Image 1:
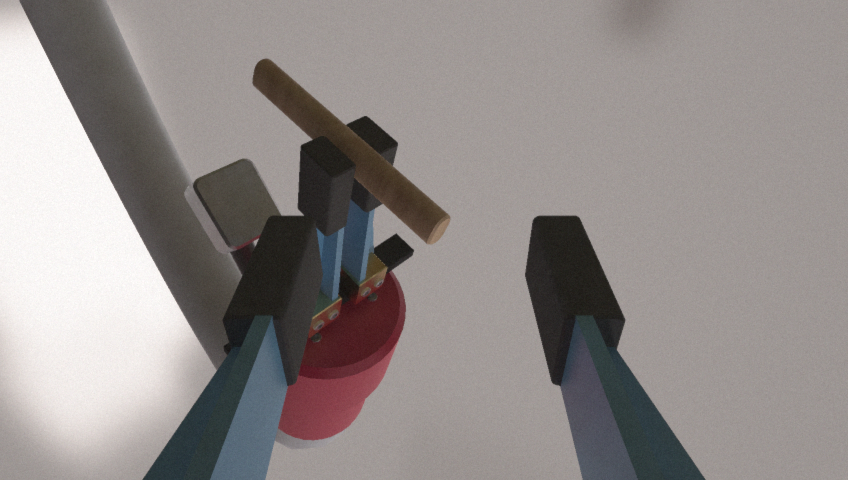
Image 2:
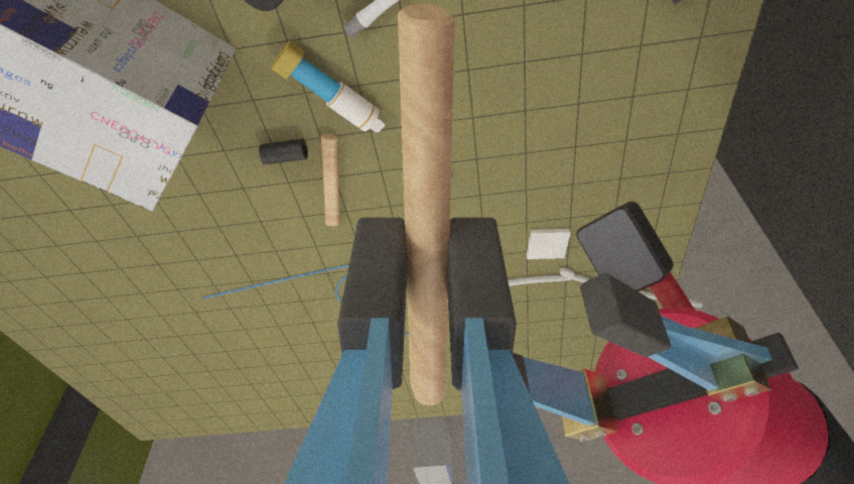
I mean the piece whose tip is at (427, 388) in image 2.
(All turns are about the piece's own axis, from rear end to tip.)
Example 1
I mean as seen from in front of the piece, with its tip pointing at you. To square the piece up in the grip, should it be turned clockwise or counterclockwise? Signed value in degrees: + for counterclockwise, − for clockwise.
14.5
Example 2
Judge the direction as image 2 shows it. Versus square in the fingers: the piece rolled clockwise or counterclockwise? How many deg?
14.5° counterclockwise
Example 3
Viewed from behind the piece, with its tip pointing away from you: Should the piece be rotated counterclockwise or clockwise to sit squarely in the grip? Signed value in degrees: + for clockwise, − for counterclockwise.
14.5
